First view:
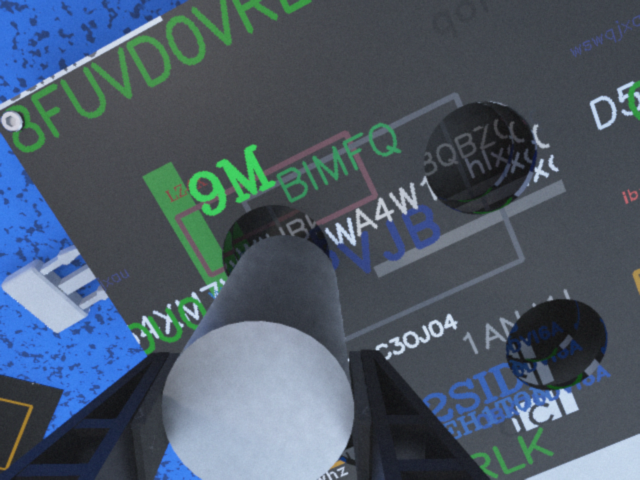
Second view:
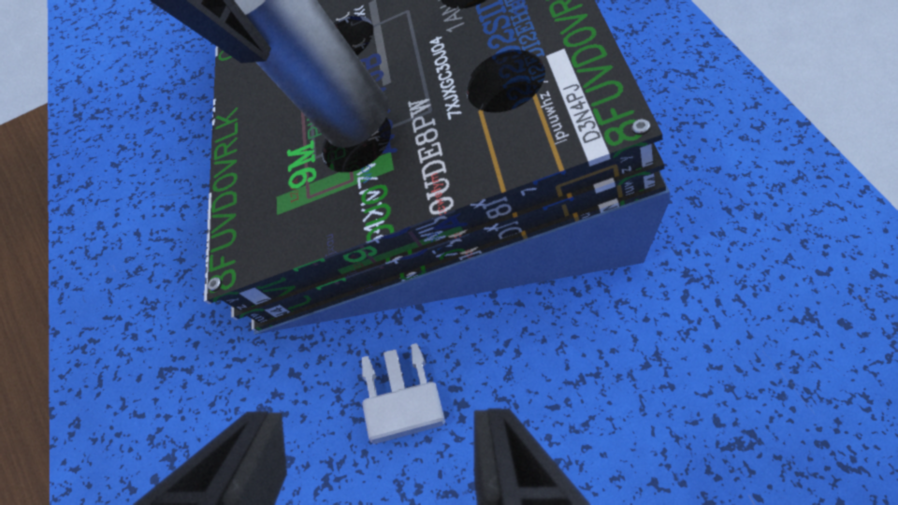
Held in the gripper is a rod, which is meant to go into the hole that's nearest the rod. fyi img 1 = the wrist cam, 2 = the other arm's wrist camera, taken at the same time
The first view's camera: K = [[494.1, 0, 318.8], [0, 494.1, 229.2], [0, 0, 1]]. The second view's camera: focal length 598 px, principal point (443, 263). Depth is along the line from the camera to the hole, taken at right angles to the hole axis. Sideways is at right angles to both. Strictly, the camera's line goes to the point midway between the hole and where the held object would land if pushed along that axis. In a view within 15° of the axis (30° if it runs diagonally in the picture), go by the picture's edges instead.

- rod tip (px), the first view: (284, 286)
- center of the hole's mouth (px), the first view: (275, 257)
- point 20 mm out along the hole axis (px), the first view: (270, 281)
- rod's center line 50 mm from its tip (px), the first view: (267, 366)
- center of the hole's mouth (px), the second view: (355, 140)
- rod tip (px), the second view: (356, 117)
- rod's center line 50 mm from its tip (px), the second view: (279, 23)
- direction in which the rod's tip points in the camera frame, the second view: [0.41, 0.45, 0.79]
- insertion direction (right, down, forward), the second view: [0.34, 0.45, 0.82]
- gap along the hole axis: 10.9 mm
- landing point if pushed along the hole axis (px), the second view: (368, 134)
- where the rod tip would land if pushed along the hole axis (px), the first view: (286, 272)
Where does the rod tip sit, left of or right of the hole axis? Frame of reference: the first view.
right
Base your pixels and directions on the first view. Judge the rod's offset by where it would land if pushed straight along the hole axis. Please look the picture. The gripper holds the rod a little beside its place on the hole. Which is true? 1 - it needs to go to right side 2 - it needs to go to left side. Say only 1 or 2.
2
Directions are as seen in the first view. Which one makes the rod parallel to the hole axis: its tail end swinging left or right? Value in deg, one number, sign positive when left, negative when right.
-1
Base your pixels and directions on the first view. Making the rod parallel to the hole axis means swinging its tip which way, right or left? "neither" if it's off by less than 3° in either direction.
neither
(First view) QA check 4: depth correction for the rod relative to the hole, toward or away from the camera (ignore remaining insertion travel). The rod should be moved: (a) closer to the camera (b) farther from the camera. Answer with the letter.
a
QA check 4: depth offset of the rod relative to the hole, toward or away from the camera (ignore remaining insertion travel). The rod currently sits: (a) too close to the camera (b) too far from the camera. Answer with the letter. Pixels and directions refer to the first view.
b
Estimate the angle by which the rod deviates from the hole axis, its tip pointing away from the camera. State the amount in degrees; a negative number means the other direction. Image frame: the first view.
4
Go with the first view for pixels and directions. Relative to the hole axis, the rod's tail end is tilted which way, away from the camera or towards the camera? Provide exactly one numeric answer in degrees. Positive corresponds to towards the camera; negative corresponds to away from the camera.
4
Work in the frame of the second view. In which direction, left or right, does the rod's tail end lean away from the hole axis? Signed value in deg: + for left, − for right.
3
